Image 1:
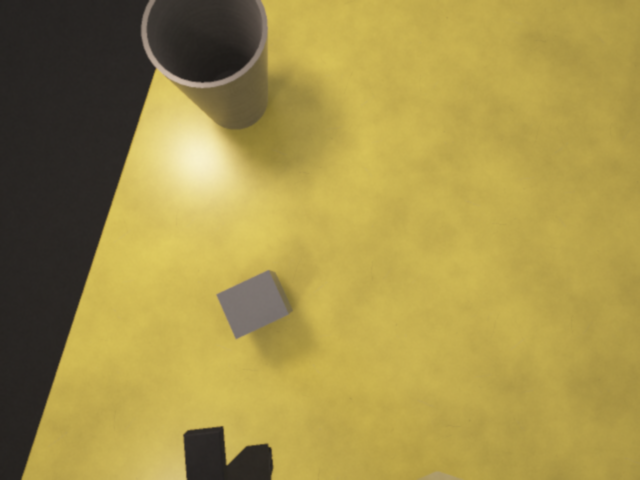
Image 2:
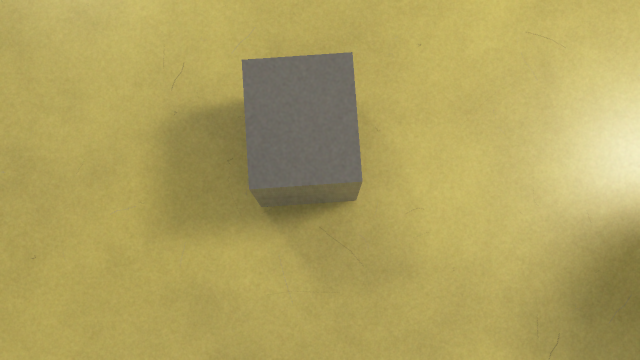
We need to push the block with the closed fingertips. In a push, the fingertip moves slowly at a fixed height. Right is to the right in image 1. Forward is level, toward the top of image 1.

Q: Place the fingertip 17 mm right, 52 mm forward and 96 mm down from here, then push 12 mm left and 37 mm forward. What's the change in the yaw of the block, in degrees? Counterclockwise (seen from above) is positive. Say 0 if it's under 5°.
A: 35
